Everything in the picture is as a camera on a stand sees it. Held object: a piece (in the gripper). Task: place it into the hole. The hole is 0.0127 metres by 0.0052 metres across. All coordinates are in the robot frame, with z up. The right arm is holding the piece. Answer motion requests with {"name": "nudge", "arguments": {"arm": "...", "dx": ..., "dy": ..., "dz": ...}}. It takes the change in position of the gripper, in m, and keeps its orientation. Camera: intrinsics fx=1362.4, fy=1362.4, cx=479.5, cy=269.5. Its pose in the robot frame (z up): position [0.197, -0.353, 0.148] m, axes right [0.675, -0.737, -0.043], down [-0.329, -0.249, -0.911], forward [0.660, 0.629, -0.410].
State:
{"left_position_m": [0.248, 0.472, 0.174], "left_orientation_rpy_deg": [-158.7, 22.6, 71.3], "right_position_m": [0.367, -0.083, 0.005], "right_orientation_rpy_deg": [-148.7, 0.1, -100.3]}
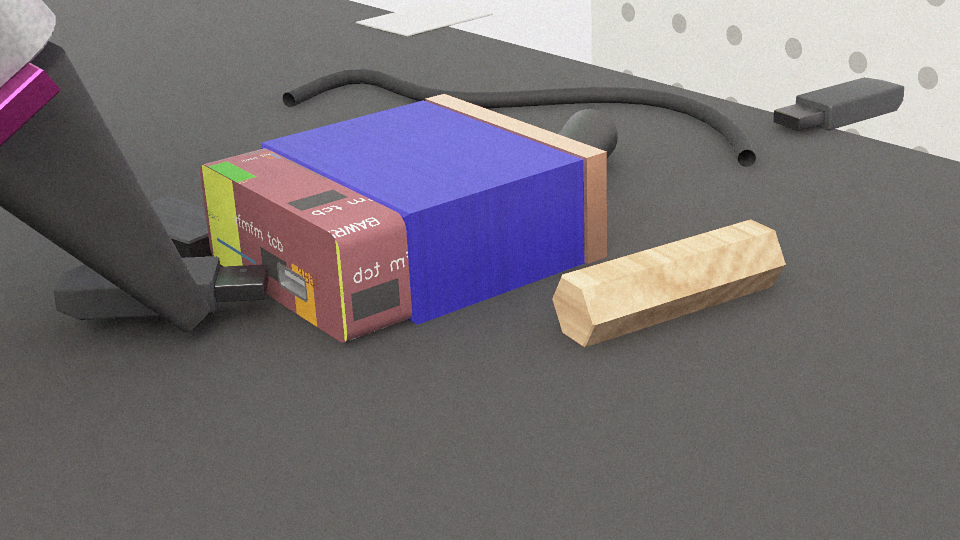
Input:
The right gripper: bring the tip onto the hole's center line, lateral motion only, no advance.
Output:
{"name": "nudge", "arguments": {"arm": "right", "dx": -0.001, "dy": -0.005, "dz": 0.000}}
